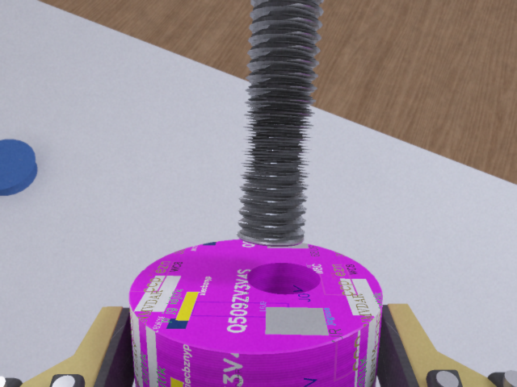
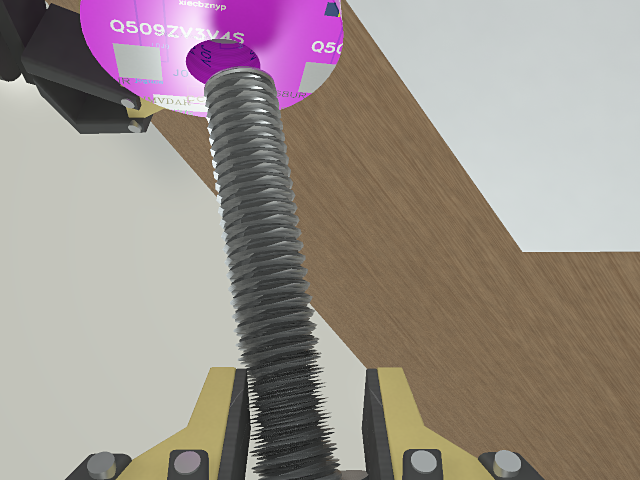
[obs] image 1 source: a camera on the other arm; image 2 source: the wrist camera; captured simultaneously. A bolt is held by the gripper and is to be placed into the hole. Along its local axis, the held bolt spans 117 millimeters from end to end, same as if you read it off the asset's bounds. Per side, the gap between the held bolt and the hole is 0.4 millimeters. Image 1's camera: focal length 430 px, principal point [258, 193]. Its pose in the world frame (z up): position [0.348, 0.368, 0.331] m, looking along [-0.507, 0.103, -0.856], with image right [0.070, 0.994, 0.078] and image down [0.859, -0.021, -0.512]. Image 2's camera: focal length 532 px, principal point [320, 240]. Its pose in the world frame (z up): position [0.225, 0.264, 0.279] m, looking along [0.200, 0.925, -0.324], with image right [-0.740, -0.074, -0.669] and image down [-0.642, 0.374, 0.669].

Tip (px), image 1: [270, 239]
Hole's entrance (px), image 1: [283, 277]
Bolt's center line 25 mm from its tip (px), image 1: [276, 152]
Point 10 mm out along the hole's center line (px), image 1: [284, 244]
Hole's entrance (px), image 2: [223, 65]
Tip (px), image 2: [239, 86]
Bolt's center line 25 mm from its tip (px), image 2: [251, 169]
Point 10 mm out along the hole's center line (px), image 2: [223, 94]
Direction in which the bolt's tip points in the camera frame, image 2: [-0.17, -0.94, 0.29]
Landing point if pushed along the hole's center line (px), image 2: [239, 57]
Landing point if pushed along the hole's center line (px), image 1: [270, 270]
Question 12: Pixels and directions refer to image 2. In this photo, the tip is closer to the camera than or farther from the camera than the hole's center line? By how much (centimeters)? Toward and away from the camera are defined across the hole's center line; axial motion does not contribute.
0.36 cm closer
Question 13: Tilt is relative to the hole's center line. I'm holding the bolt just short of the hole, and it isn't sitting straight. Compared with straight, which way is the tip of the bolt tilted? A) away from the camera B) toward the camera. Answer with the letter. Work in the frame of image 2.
B
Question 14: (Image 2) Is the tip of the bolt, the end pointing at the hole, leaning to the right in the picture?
No
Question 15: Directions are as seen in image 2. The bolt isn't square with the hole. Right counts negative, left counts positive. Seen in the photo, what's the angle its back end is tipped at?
-7°
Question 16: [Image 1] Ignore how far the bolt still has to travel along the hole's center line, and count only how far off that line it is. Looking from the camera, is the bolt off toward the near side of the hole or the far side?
Far side
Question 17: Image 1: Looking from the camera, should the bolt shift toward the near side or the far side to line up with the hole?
Near side
